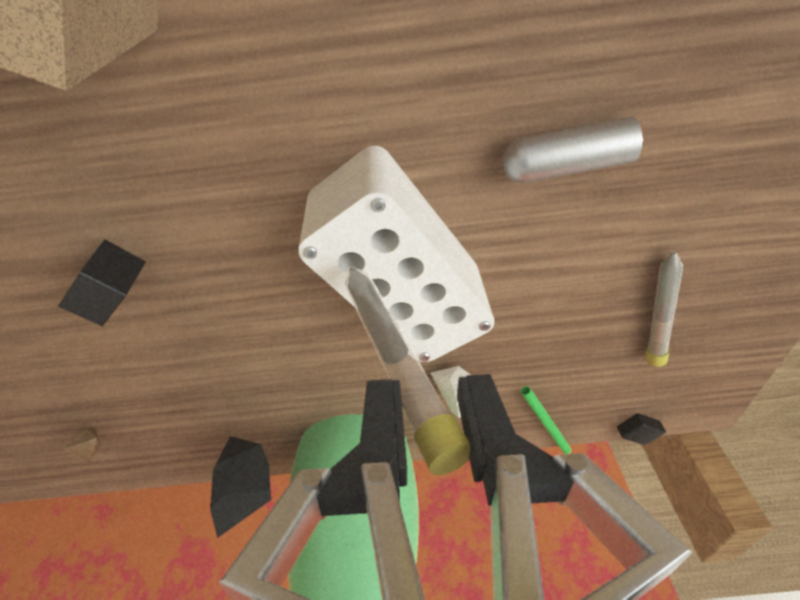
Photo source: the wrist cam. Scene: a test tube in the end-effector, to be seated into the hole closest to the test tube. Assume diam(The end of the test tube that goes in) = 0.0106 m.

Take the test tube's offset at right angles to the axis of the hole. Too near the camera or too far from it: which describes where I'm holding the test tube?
Too near the camera.
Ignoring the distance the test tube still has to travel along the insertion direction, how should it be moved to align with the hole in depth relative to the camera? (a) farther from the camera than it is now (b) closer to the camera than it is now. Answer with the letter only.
a
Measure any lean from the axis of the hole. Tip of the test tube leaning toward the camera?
No
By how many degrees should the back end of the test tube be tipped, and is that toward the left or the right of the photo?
17.6°, toward the left.
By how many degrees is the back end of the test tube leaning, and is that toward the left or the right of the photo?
17.6°, toward the right.
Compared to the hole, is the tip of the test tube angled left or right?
Left.
